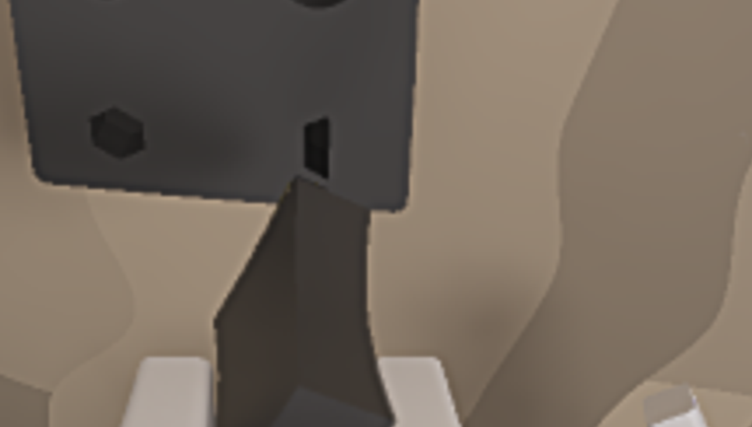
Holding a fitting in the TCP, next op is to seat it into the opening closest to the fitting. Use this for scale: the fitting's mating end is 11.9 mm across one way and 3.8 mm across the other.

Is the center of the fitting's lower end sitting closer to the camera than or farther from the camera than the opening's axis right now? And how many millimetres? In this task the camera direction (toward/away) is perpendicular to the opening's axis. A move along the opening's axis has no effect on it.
2 mm farther
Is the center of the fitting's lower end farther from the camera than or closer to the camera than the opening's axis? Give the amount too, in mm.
2 mm farther
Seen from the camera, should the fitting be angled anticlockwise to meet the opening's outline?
Yes
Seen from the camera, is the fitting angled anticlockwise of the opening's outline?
No
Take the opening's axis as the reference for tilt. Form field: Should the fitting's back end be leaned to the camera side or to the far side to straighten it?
The back end should be leaned 7.0° to the far side.
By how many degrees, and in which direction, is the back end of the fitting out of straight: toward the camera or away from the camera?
7.0°, toward the camera
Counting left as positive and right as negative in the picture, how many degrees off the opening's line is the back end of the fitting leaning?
-6.5°
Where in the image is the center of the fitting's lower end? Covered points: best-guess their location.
x=290, y=191
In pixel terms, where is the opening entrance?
x=315, y=148
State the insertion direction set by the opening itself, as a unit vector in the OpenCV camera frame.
[0.13, -0.42, 0.90]
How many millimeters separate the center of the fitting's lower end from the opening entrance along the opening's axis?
10 mm
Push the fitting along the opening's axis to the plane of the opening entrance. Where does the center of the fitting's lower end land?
x=298, y=156
